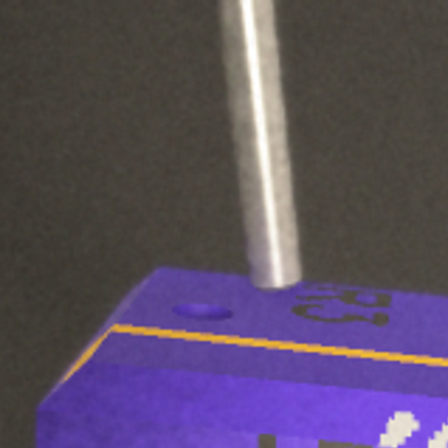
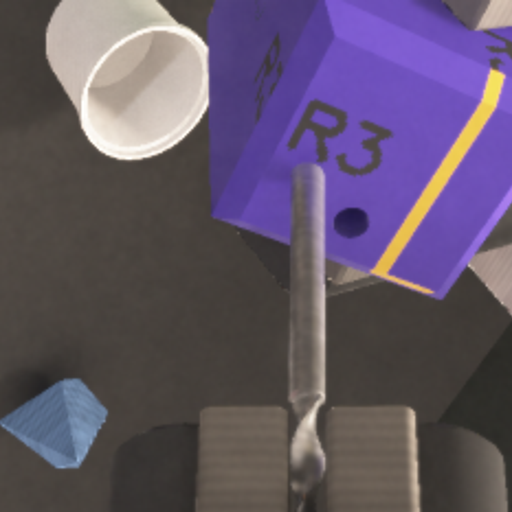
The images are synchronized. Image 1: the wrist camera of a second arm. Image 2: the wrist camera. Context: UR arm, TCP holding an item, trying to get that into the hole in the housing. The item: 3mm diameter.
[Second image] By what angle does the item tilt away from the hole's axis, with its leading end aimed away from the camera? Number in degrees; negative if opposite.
-10
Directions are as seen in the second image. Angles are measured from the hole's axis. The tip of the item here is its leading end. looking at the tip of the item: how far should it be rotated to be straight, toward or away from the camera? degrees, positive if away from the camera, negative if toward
+10°
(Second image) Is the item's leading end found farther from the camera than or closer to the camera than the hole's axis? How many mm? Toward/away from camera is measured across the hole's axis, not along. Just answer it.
Closer, 6 mm
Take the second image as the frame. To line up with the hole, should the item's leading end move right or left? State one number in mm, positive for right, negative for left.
4
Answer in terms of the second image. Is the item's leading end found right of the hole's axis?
No
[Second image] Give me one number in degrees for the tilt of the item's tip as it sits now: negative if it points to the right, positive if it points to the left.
-4°
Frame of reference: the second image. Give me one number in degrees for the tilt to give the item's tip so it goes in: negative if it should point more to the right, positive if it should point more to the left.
+4°
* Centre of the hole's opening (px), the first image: (202, 311)
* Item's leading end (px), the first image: (276, 286)
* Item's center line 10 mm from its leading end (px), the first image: (255, 103)
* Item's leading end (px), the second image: (307, 172)
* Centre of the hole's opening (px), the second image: (351, 222)
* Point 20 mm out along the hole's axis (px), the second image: (370, 365)
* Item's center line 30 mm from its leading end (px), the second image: (307, 447)
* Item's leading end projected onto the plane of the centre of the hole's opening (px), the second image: (306, 170)
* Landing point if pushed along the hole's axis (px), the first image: (276, 292)
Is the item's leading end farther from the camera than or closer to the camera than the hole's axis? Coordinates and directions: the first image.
Farther
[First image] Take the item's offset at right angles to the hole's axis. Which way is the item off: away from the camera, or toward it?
away
